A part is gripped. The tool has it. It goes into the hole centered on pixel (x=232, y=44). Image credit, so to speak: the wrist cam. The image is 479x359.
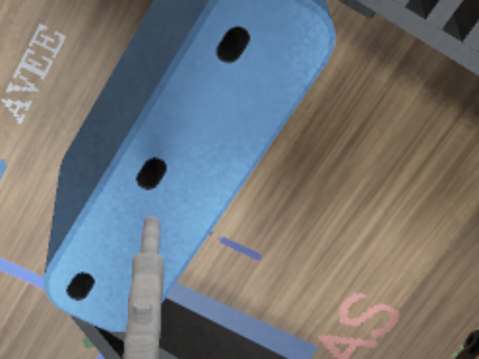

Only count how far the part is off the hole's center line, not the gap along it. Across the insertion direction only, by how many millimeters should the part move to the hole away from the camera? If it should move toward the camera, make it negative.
-25.2 mm
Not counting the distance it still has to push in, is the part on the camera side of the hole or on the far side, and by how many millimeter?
On the far side, 25.2 mm.
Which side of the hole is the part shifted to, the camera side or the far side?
The far side, 25.2 mm.
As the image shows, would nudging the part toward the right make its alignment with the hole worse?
No
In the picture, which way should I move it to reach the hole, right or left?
right
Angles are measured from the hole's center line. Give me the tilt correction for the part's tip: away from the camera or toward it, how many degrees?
Away from the camera, 2°
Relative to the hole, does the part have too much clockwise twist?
No.
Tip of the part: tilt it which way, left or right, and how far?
2° to the left
